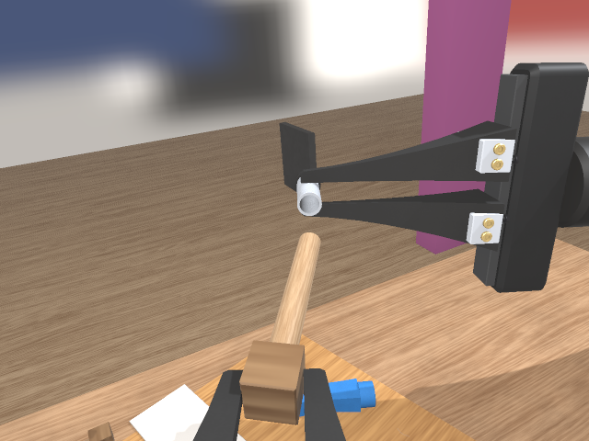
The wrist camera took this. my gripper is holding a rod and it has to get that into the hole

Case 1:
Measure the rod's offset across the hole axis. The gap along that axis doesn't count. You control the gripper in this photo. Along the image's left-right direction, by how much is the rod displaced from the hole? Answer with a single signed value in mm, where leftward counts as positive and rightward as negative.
+1.4 mm
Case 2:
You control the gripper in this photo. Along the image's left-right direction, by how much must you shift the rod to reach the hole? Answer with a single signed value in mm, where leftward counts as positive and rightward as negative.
-1.4 mm
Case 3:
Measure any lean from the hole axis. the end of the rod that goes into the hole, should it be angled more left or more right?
left
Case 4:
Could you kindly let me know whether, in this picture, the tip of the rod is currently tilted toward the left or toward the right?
The tip is tilted toward the right.
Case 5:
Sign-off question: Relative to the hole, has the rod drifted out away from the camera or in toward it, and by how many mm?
Out away from the camera, 6.8 mm
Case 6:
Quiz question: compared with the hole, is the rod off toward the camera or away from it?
Away from it
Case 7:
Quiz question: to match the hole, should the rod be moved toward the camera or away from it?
Toward it
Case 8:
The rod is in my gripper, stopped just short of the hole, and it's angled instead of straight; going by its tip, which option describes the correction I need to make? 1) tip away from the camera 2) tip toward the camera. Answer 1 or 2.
1
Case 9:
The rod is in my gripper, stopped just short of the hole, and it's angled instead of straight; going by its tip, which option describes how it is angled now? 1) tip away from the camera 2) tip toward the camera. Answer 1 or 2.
2
